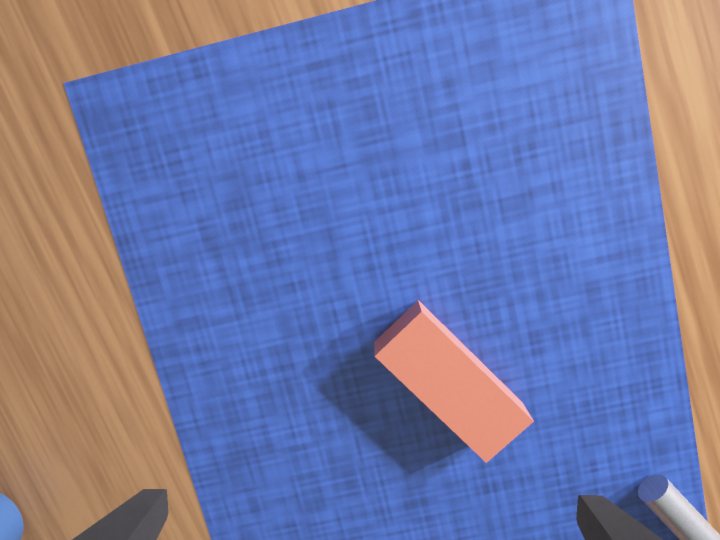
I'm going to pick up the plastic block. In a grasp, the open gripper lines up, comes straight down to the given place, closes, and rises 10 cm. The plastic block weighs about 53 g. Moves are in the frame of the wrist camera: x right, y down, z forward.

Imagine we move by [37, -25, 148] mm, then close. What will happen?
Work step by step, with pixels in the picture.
Open fingertips: [337, 334] and [540, 336]
Their height above the table: 14 mm
Way in: clear.
The fingers overlap it by 9 mm from their tips.
They meet a corner or a slope.
That's too steep for friction to hold.
Answer: It slips out as the fingers close.
